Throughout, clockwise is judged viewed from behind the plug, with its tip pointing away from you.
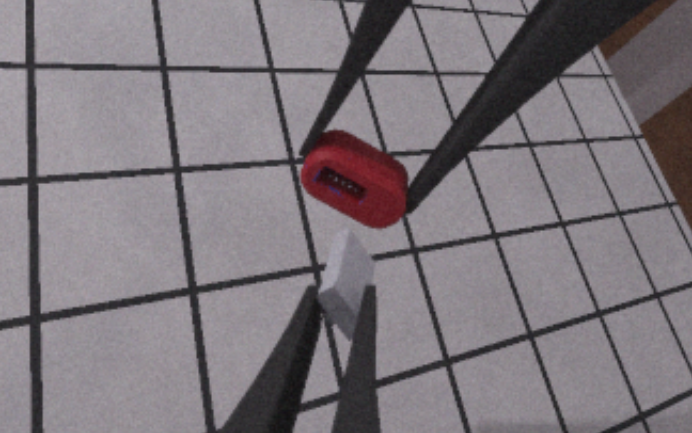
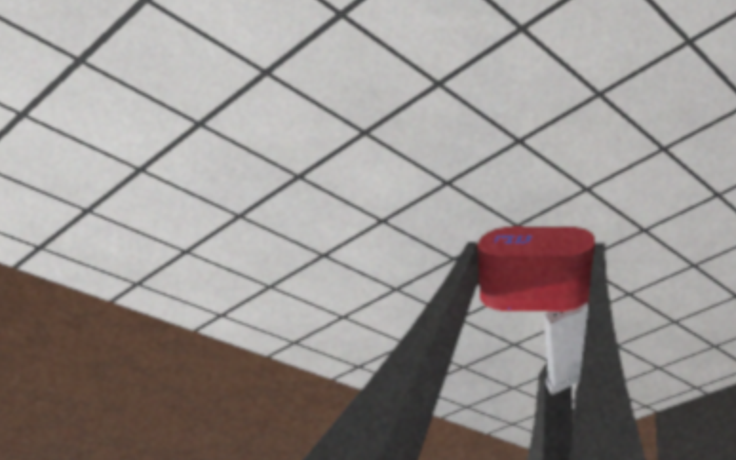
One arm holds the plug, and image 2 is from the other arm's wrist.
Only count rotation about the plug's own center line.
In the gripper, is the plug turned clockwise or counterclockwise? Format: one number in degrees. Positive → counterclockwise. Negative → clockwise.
30

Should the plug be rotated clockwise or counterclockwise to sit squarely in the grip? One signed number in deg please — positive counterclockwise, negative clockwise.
-30

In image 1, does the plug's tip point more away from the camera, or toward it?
Away
